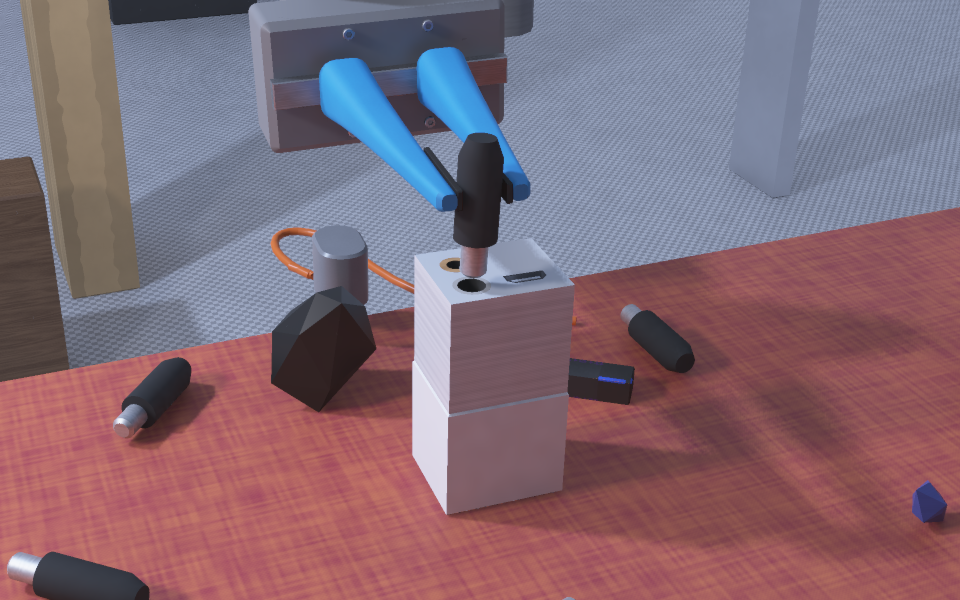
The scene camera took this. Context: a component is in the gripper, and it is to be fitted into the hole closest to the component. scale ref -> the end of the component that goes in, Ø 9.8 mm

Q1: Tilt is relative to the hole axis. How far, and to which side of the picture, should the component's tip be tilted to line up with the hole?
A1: 2° to the right
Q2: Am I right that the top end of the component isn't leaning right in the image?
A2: No
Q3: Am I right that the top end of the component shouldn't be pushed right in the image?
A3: Yes
